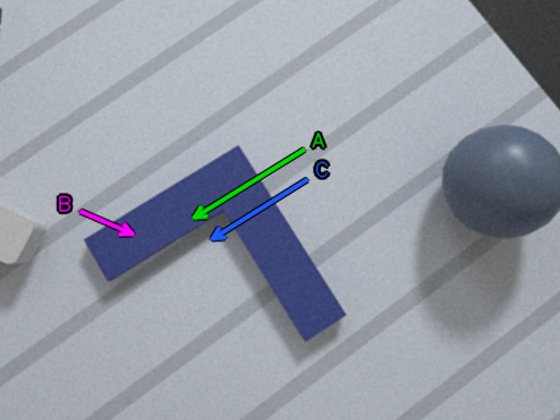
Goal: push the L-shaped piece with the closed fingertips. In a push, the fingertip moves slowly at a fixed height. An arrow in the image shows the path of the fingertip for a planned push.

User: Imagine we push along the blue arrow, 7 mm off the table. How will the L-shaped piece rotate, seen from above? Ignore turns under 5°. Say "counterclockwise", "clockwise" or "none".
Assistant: none
